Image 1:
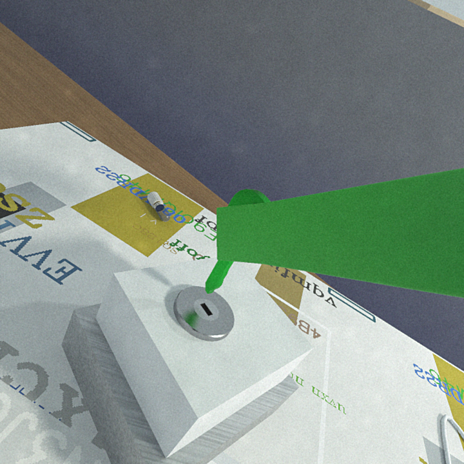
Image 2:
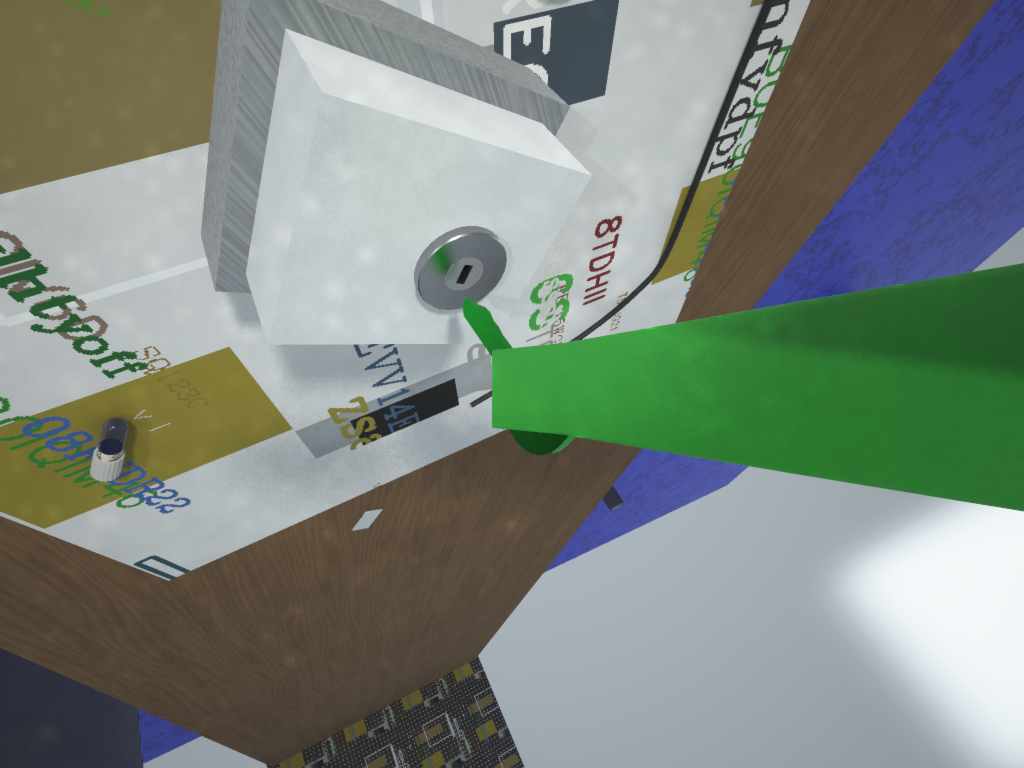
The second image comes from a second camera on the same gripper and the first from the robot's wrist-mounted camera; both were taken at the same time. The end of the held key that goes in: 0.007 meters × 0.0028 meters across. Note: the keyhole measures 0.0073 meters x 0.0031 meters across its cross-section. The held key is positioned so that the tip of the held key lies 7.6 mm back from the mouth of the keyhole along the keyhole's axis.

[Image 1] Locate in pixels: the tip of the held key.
(208, 291)
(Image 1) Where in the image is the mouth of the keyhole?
(206, 309)
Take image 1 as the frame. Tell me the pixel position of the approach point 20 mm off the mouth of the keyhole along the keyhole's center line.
(224, 280)
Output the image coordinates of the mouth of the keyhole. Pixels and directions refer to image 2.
(464, 274)
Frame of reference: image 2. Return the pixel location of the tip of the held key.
(467, 301)
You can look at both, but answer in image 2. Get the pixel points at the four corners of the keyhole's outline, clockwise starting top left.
(464, 264), (472, 265), (463, 283), (455, 283)
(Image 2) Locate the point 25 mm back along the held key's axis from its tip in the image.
(507, 357)
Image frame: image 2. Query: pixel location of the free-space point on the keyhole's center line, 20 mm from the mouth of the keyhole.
(491, 318)
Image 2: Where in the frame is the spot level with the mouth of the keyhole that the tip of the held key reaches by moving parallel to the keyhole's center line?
(457, 285)
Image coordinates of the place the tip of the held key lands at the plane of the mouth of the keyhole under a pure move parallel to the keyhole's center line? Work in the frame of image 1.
(202, 302)
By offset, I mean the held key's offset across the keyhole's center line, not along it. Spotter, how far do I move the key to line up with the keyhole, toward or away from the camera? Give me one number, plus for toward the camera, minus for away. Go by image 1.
+2.6 mm
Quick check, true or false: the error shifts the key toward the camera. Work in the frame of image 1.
False
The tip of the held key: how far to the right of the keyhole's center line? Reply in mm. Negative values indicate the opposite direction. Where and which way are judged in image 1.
-3.5
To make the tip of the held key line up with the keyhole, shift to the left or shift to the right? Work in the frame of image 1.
right
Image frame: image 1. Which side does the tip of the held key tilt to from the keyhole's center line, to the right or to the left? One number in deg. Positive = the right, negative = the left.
1
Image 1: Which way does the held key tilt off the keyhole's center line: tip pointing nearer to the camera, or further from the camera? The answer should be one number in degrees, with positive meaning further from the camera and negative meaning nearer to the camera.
4
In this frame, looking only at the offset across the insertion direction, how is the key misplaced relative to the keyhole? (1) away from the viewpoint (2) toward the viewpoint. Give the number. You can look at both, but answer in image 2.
1
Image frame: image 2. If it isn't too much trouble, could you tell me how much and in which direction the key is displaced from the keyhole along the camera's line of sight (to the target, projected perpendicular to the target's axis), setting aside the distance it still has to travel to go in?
2.5 mm away from the camera
